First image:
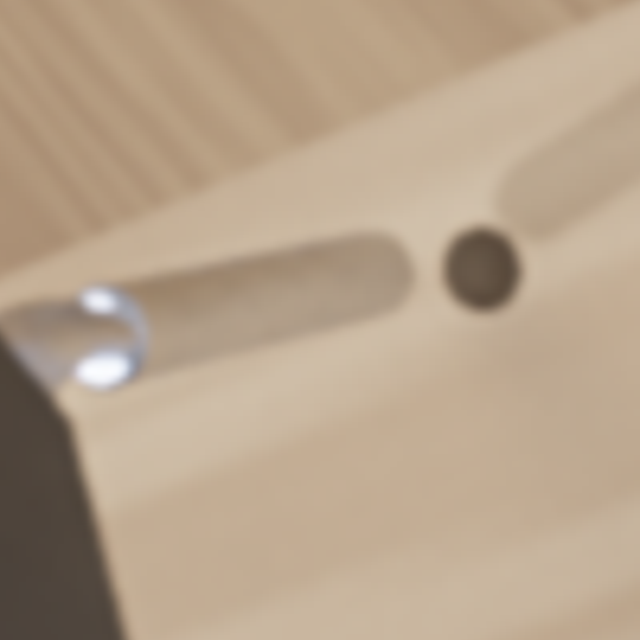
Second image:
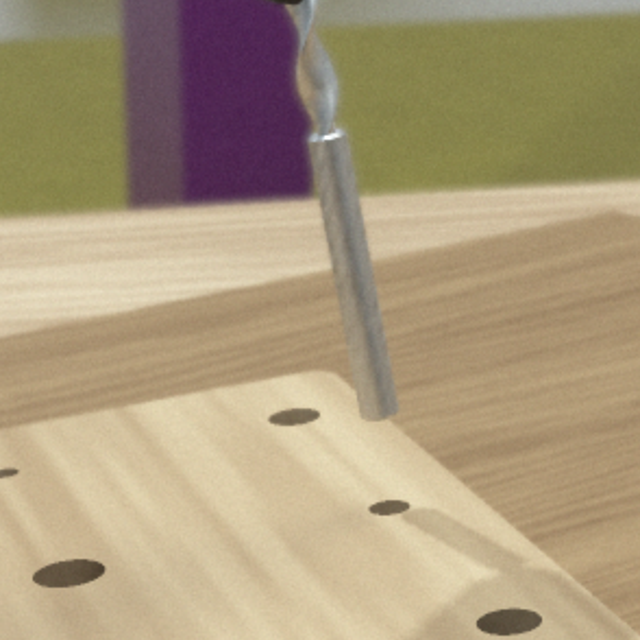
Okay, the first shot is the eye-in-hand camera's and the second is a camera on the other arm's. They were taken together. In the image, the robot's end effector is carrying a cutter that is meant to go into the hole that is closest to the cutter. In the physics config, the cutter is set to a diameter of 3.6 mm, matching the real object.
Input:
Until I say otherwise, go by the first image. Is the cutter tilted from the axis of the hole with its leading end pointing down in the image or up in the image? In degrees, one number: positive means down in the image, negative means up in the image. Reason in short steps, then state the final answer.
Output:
Leading end at [379, 271]
30 mm back along its center line: [49, 350]
If it were straight, that would be at [98, 265]
The difference has a component of 86.0 px down in the image
At about 29.89 px/mm, that's 86.0 / 29.89 = 2.9 mm
Its tail end leans asin(2.9 / 30) = 6° that way, so its leading end points up in the image
=> -6
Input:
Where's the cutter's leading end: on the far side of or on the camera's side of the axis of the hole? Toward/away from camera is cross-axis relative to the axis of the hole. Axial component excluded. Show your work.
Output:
The first image: leading end at [379, 271], hole at [481, 269]
The second image: leading end at [380, 416], hole at [389, 507]
Let g be the gap along the axis, d the offset away from the first image's camera, and s the offset downward in the first image
s ≈ 0.2 mm
In the first image it looks 4.3 mm out along the axis: 0.3 g + 0.95 d = 4.3
In the second image it looks 8.3 mm out along the axis: 0.94 g + 0.35 d + 0.03 s = 8.3
Solving: g = 8.1 mm, d = 2.0 mm
=> Far side
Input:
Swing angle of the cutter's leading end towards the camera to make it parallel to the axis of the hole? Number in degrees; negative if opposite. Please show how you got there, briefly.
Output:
If it were straight, the cutter would be seen about 19° from end-on
It's seen about 23° from end-on
Its tail end leans 23 - 19 = 4° away from the camera, so its leading end points towards the camera
=> -4
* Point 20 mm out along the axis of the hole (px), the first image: [328, 265]
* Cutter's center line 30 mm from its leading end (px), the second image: [318, 91]
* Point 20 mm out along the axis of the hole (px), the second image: [369, 296]
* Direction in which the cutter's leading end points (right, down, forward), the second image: [0.19, 0.95, 0.27]
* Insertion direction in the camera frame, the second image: [0.10, 0.94, 0.34]
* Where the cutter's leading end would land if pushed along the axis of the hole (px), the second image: [388, 499]
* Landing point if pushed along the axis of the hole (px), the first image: [438, 273]
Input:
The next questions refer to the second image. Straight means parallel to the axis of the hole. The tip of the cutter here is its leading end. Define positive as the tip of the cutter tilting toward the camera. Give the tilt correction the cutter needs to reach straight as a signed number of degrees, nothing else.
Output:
-4
